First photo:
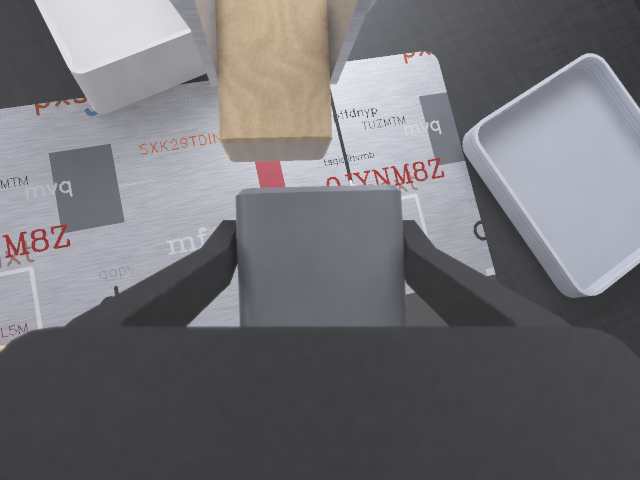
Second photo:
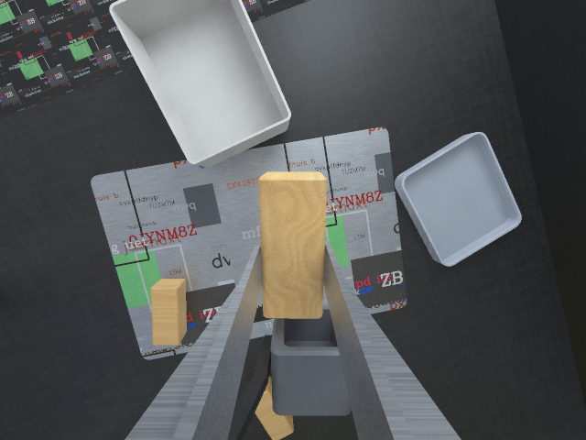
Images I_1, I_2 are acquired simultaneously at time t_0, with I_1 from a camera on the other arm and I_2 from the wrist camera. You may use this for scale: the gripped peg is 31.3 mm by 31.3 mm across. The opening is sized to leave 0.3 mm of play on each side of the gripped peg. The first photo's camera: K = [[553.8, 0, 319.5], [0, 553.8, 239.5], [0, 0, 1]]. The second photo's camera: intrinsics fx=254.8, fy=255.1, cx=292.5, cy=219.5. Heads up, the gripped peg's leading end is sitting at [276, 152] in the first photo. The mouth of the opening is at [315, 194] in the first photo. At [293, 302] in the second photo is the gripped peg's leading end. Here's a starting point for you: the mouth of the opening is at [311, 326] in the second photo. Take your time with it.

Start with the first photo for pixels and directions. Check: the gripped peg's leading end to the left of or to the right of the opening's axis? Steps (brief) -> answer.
Tip at [276, 152], opening at [315, 194]
Gap along the axis ≈ 13.5 mm
Pushed straight in, it lands at [278, 197]
Its miss has a component of 36.7 px left
Scale that way ≈ 3.37 px/mm
Offset = 36.7 / 3.37 = 10.9 mm
Answer: left
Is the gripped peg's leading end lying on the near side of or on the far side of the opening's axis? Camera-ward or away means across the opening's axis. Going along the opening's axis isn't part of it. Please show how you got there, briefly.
The first photo: tip at [276, 152], opening at [315, 194]
The second photo: tip at [293, 302], opening at [311, 326]
Let g be the gap along the axis, d the offset away from the first photo's camera, and s the offset to the right in the first photo
s ≈ -10.9 mm
In the first photo it looks 13.1 mm out along the axis: 0.99 g - 0.12 d = 13.1
In the second photo it looks 12.0 mm out along the axis: 0.79 g + 0.62 d + 0.02 s = 12.0
Solving: g = 13.5 mm, d = 2.5 mm
Answer: far side
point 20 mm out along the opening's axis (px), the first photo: [312, 127]
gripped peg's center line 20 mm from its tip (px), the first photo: [274, 86]
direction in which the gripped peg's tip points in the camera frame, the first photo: [0.04, 1.00, -0.04]
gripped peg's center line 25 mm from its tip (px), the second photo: [293, 262]
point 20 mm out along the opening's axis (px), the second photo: [312, 295]
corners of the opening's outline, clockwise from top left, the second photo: [284, 309], [335, 309], [344, 346], [283, 346]
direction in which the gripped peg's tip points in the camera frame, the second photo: [0.00, 0.96, 0.27]
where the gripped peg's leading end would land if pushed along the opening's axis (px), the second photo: [293, 322]
